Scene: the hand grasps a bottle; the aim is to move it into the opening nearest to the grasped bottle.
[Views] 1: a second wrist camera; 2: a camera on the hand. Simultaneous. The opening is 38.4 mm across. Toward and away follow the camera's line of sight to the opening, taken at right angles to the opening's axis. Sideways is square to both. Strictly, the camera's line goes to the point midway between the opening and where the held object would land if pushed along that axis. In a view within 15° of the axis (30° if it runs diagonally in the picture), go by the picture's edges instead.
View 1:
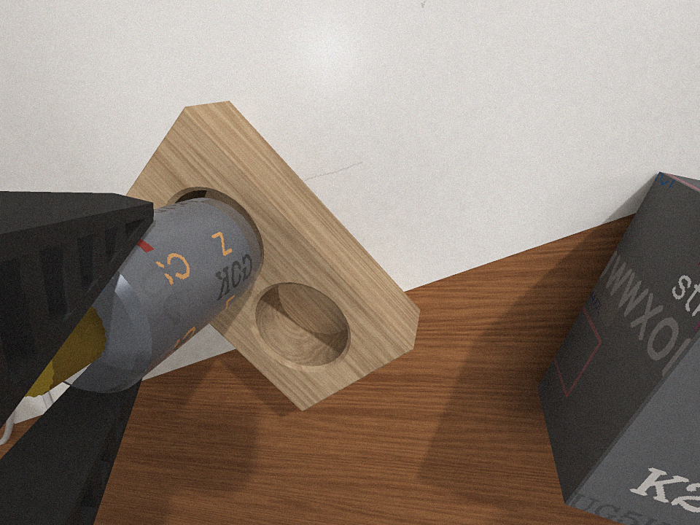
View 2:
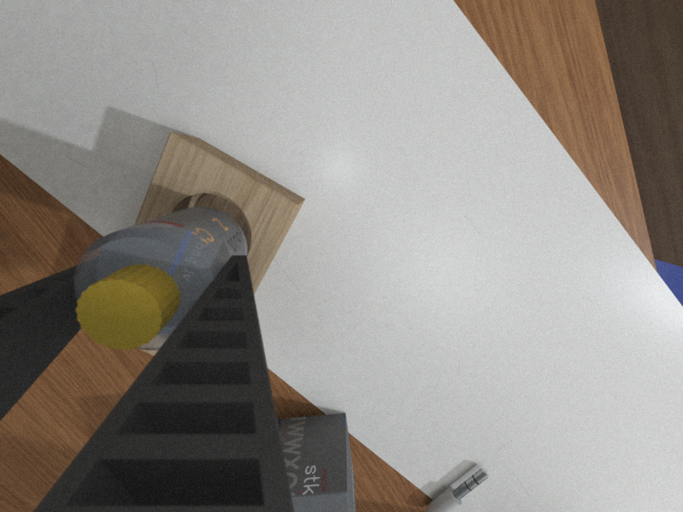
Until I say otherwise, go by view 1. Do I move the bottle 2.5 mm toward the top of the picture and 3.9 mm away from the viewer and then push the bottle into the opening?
No. Swing the bottle's back end 5° toward the bottom of the picture and 6° away from the viewer, pivoting on its leading end. Then make that move, and slide it straight in.
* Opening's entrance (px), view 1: [211, 242]
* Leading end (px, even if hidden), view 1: [214, 250]
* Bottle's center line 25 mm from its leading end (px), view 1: [167, 274]
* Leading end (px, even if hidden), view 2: [206, 246]
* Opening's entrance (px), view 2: [207, 234]
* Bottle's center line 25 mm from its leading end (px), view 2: [187, 261]
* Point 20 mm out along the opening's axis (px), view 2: [186, 244]
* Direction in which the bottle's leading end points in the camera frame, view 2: [-0.14, -0.27, 0.95]
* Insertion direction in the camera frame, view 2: [0.00, -0.28, 0.96]
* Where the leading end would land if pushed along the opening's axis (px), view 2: [211, 243]
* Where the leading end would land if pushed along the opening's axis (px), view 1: [222, 243]
